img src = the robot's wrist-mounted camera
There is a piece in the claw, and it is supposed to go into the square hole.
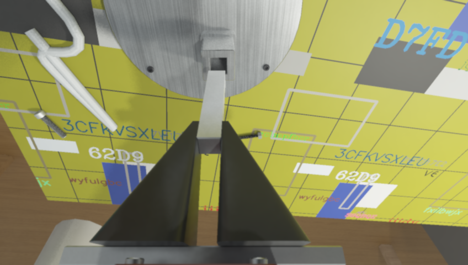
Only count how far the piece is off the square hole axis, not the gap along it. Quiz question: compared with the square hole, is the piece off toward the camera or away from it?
Away from it
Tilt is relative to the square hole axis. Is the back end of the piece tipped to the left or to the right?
left
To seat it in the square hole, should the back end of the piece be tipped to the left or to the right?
right
